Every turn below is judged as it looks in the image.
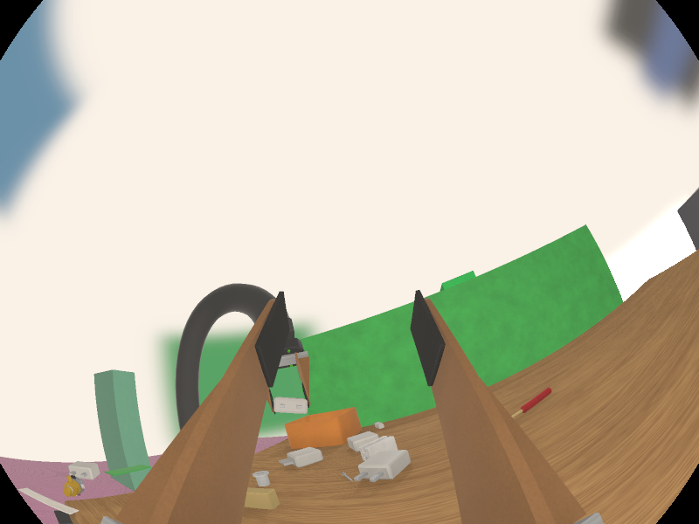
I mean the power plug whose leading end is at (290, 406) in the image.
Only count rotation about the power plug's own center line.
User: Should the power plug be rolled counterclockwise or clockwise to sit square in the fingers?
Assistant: Counterclockwise
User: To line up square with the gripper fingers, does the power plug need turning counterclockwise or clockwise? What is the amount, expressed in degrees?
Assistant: Counterclockwise, 15°
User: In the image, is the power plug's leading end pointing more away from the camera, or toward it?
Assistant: Toward
